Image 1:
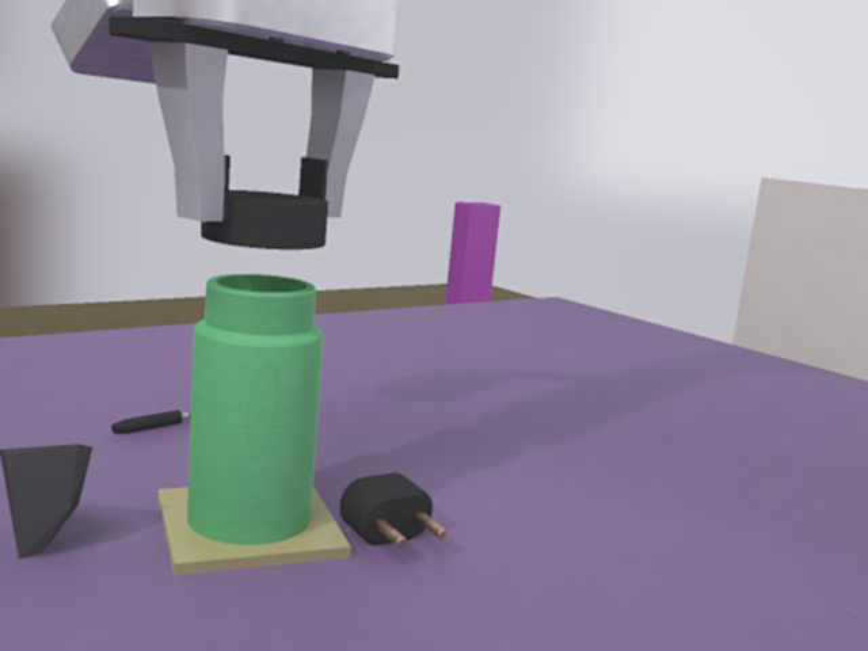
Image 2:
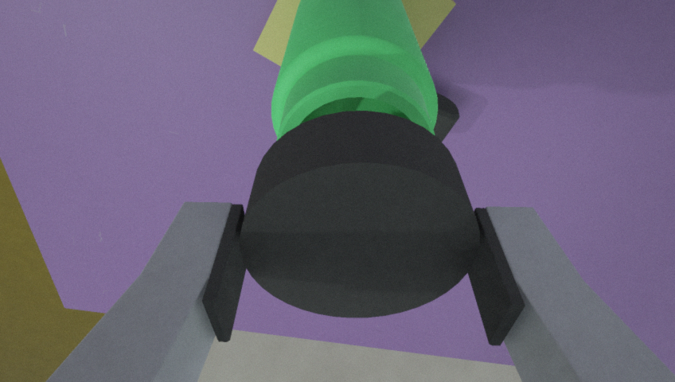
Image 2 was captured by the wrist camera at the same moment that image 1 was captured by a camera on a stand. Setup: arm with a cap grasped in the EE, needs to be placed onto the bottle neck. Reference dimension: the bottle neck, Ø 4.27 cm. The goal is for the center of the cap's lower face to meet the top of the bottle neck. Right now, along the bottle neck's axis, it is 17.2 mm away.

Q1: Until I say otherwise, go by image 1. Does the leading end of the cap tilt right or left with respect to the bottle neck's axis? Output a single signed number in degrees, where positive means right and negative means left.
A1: 0
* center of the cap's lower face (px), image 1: (264, 240)
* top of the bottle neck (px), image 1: (262, 283)
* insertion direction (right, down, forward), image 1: [-0.09, 0.97, 0.22]
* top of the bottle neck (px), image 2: (355, 156)
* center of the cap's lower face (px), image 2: (356, 199)
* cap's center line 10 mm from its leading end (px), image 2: (357, 231)
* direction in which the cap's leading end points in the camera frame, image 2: [0.01, -0.67, 0.75]
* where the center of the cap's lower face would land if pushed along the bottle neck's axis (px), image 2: (354, 156)
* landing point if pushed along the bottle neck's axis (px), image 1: (261, 283)
